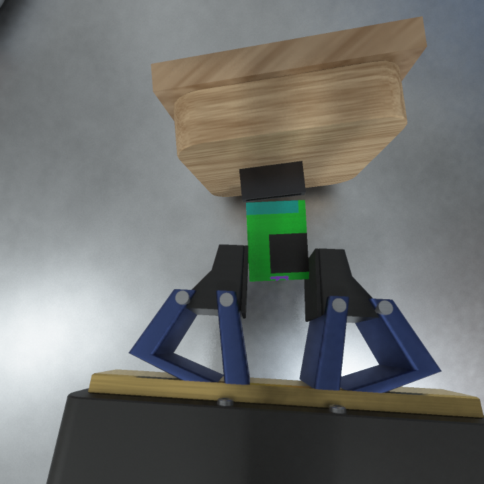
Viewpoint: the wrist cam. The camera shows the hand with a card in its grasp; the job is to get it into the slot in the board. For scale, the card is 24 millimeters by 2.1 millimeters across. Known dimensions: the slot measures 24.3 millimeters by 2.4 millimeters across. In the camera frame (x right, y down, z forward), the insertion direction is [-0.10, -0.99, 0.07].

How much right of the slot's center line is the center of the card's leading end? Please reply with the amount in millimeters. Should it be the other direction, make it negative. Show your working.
Leading end at (275, 201), slot at (273, 197)
Gap along the axis ≈ 4.1 mm
Pushed straight in, it lands at (274, 191)
Its miss has a component of 1.2 px right
Scale that way ≈ 2.36 px/mm
Offset = 1.2 / 2.36 = 0.5 mm
=> 0.5
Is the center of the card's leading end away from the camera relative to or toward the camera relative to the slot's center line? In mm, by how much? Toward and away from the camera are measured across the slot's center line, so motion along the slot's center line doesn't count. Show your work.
Leading end at (275, 201), slot at (273, 197)
Gap along the axis ≈ 4.1 mm
Pushed straight in, it lands at (274, 191)
Its miss has a component of 5.4 px toward the camera
Scale that way ≈ 0.53 px/mm
Offset = 5.4 / 0.53 = 10.2 mm
=> 10.2 mm toward
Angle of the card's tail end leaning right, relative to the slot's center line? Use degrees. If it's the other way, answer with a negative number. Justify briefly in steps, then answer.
Leading end at (275, 201)
30 mm back along its center line: (278, 275)
If it were straight, that would be at (282, 275)
The difference has a component of 4.0 px left
At about 2.51 px/mm, that's 4.0 / 2.51 = 1.6 mm
Its tail end leans asin(1.6 / 30) = 3° that way, so its leading end points right
=> -3
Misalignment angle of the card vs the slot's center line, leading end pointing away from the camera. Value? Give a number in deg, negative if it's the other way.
-1
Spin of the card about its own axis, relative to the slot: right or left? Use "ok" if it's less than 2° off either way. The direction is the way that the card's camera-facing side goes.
Right
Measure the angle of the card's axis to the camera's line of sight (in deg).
79
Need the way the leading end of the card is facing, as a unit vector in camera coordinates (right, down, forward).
[-0.04, -1.00, 0.05]
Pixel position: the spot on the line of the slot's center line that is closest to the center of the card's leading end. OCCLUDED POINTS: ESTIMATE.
(274, 206)
